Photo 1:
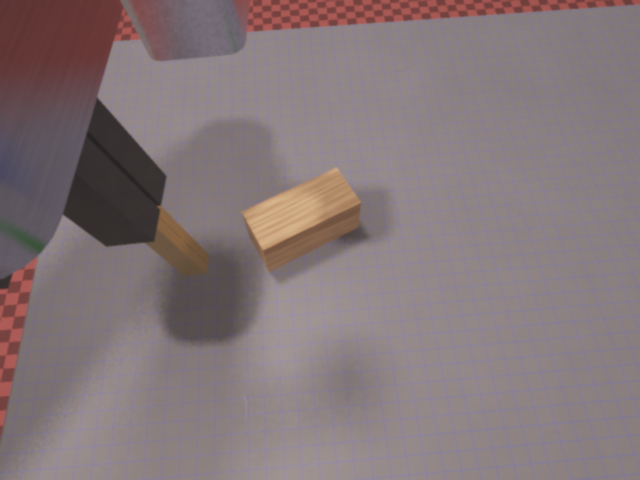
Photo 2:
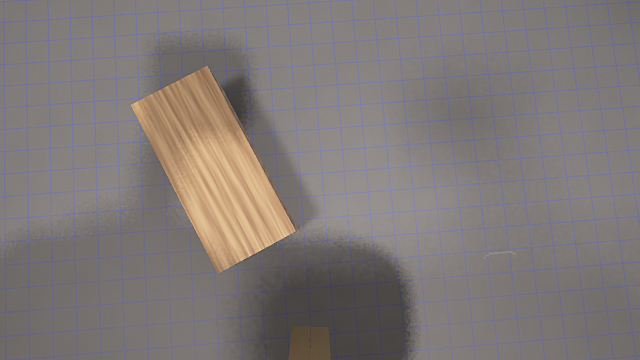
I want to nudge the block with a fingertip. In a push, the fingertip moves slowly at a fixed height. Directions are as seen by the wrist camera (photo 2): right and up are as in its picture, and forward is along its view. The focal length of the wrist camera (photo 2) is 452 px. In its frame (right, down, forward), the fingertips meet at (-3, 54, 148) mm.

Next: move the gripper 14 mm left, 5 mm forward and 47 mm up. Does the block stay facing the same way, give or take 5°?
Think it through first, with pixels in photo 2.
The push goes from (309, 344) to (267, 199).
In photo 2, it goes mostly up.
The center of mass is at (221, 172).
The push's line passes right of the center of mass.
Pushing up, right of the center of mass, turns it counterclockwise.
Answer: No.

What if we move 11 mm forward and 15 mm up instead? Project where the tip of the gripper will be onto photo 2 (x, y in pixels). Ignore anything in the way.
(310, 290)

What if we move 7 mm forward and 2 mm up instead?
(310, 331)

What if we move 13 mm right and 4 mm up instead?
(350, 331)
